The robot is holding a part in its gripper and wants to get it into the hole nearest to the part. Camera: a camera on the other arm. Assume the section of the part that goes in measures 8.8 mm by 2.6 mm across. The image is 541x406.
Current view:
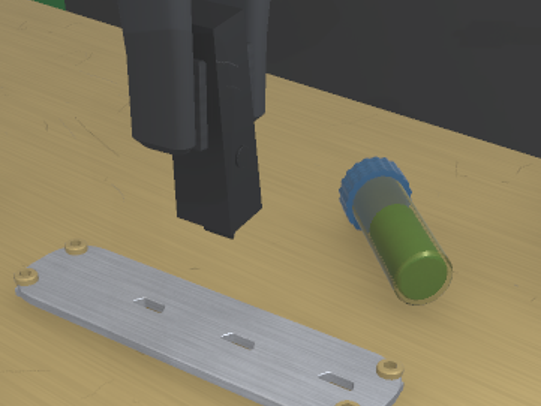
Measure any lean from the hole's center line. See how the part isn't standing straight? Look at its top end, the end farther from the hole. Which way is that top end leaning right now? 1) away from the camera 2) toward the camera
2

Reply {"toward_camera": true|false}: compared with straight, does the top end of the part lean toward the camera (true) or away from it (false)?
{"toward_camera": true}

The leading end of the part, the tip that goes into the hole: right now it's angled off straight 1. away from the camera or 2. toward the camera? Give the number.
1

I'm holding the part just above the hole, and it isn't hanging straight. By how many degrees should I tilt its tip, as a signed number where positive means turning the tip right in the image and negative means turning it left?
-3°

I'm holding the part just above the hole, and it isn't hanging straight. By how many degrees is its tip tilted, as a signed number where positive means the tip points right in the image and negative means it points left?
3°

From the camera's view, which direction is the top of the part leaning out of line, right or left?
Left

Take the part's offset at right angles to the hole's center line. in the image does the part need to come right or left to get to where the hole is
right

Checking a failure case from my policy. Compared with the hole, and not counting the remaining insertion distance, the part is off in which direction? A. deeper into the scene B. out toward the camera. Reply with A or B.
A
